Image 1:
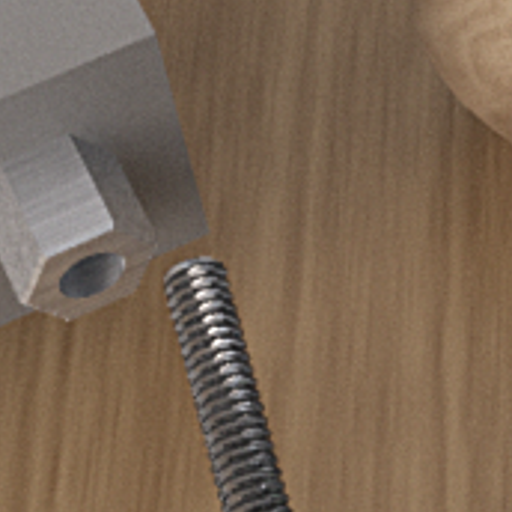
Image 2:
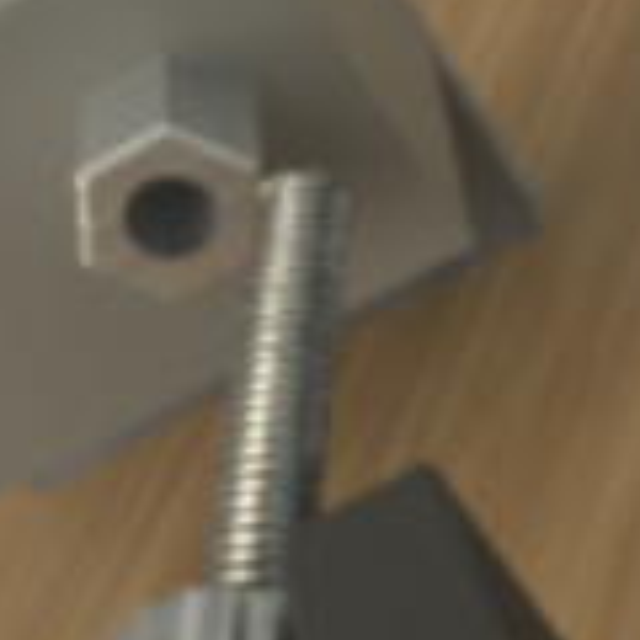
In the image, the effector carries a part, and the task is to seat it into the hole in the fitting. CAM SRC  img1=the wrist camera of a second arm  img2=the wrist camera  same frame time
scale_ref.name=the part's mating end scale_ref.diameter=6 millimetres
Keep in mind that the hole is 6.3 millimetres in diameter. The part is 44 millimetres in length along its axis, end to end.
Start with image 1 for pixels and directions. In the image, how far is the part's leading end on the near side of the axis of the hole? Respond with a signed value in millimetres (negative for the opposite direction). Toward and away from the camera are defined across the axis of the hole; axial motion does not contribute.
-2.9
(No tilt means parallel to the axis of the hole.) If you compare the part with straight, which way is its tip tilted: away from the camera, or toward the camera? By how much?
Toward the camera, 3 degrees
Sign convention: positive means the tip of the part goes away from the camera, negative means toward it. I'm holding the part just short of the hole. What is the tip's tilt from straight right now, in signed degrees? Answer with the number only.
-3
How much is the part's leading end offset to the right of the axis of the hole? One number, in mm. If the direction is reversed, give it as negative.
8.2
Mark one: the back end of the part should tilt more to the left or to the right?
right
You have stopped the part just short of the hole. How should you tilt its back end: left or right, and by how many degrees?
Right, 11°
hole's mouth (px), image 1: [92, 275]
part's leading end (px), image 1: [193, 273]
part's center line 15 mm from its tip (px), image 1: [232, 418]
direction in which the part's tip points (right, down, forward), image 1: [-0.28, -0.83, 0.49]
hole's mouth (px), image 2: [170, 218]
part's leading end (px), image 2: [303, 204]
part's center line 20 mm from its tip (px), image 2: [276, 426]
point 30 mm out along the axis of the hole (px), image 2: [170, 505]
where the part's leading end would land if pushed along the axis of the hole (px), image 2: [301, 183]
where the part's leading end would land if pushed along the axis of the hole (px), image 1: [182, 250]
